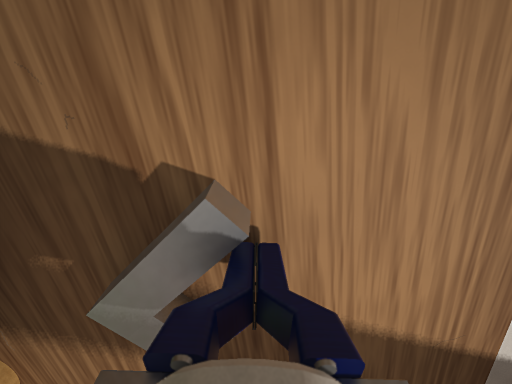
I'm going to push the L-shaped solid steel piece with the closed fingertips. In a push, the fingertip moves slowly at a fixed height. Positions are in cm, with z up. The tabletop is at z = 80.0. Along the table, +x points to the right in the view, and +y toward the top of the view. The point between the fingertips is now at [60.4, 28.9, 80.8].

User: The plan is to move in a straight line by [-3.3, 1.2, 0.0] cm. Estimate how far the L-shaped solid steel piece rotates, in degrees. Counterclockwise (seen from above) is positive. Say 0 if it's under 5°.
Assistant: 30

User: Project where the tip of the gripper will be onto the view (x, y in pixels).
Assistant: [184, 238]

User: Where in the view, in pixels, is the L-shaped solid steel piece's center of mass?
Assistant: [172, 286]

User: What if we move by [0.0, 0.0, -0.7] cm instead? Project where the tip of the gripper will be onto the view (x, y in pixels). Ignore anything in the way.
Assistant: [256, 251]
